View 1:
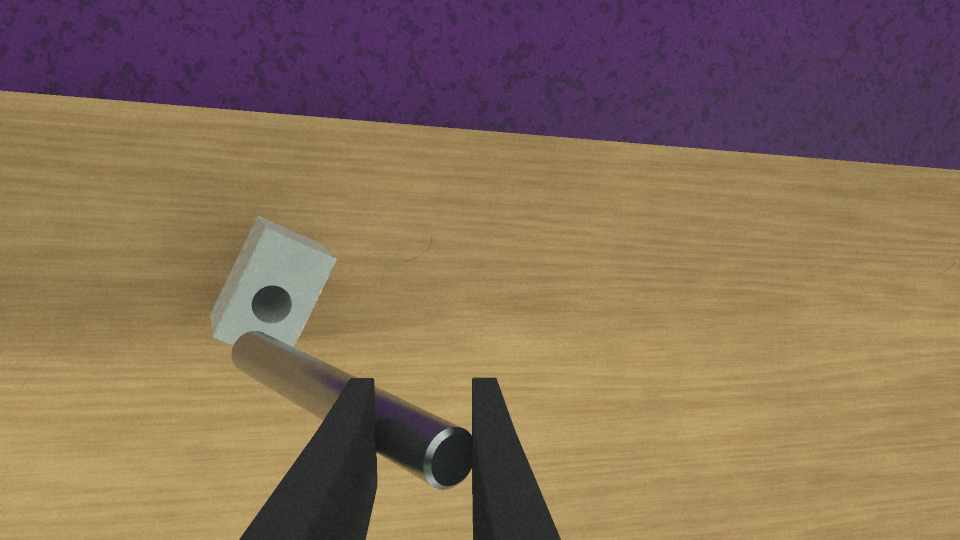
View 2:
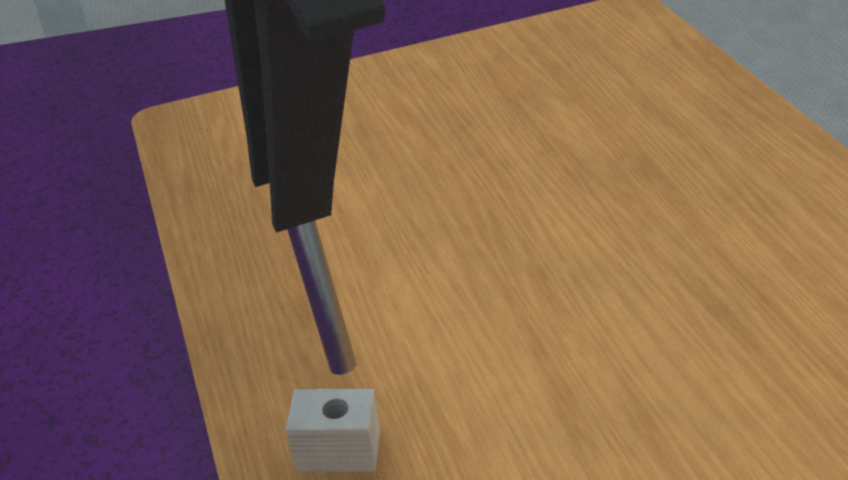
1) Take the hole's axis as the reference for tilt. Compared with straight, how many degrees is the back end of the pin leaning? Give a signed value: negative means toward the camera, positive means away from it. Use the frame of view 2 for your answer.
+17.7°
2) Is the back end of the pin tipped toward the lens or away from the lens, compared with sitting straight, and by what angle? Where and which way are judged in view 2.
Away from the lens, 17.7°
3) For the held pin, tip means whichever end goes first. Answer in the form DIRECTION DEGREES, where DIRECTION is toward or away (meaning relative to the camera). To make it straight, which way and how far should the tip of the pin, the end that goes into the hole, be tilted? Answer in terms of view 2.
away 17.7
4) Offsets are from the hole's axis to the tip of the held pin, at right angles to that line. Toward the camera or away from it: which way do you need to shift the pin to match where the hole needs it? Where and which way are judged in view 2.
Away
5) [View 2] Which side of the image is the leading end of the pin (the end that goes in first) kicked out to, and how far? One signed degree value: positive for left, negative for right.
-5.6°
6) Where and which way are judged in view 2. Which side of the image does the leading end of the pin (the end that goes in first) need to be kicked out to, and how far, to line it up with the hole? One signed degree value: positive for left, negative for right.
5.6°
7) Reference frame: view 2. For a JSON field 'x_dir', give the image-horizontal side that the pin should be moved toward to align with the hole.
left
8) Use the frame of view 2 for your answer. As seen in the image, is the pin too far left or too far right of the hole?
Too far right
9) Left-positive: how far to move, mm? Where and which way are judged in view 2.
6.3 mm
